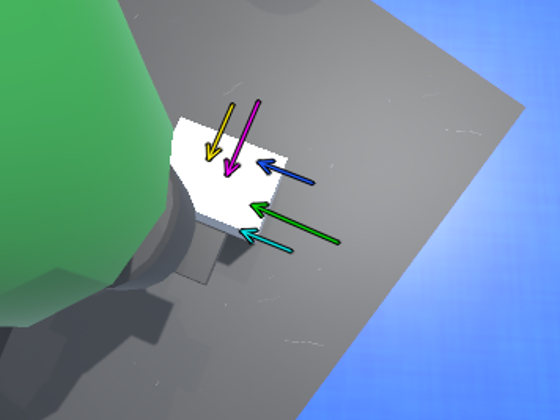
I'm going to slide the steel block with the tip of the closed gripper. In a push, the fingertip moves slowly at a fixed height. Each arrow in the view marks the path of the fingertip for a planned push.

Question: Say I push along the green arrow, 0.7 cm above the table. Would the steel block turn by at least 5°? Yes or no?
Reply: No
